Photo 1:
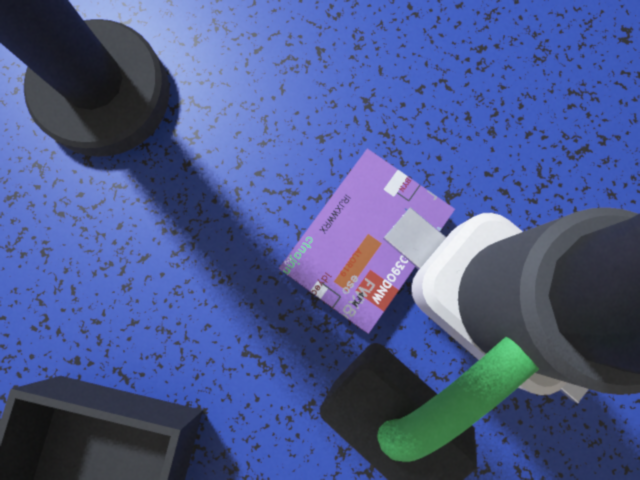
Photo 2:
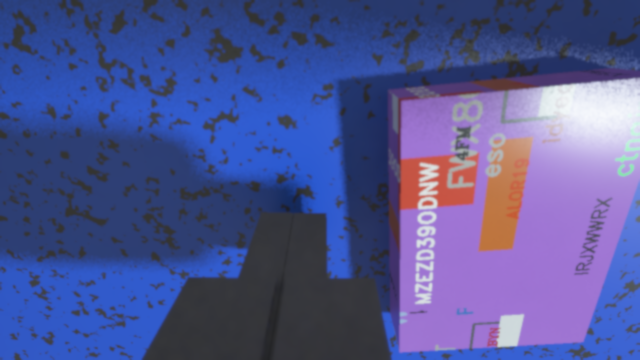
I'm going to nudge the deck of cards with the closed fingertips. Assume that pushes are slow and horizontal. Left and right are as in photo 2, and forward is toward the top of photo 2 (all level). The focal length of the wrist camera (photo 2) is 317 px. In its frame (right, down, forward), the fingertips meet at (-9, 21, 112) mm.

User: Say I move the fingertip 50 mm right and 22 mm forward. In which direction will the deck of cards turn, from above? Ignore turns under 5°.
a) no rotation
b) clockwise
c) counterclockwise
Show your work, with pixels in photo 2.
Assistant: The push goes from (295, 239) to (447, 182).
In photo 2, it goes mostly right.
The center of mass is at (493, 226).
The push's line passes above the center of mass.
Pushing right, above the center of mass, turns it clockwise.
Answer: b

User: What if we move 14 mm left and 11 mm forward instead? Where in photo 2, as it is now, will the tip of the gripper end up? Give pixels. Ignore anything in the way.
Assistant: (253, 213)
